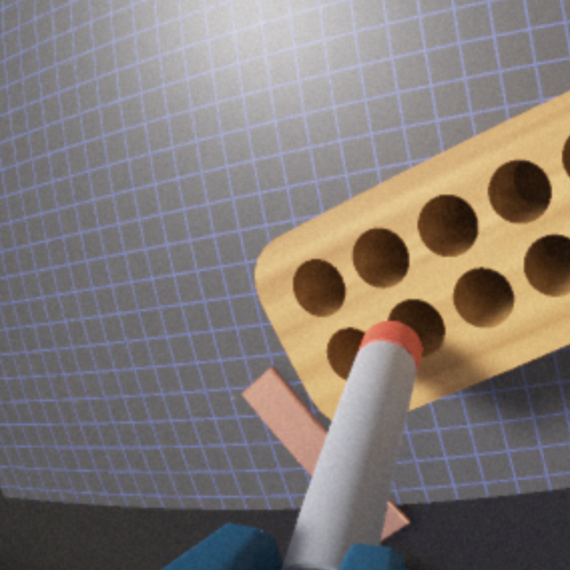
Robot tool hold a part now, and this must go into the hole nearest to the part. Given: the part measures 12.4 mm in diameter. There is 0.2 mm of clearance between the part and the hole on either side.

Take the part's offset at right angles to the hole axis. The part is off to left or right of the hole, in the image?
Left

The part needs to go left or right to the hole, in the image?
Right

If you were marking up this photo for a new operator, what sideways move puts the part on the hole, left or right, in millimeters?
Right, 4.0 mm

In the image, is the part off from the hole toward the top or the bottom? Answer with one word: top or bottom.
bottom

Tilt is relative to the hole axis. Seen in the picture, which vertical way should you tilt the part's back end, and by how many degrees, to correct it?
Up, 13°

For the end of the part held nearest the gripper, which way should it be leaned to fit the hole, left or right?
left

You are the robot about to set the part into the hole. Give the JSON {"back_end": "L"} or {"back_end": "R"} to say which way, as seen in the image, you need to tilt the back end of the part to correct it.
{"back_end": "L"}
